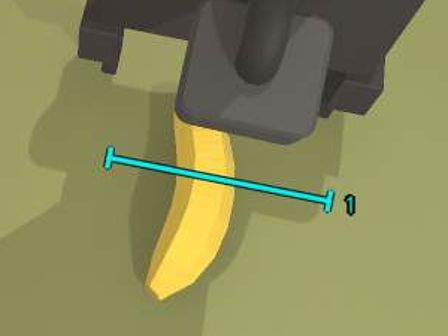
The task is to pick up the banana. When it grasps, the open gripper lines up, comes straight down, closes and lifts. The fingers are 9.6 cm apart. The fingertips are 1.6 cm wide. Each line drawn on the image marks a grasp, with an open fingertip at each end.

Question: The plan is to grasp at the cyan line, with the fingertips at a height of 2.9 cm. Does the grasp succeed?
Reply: No
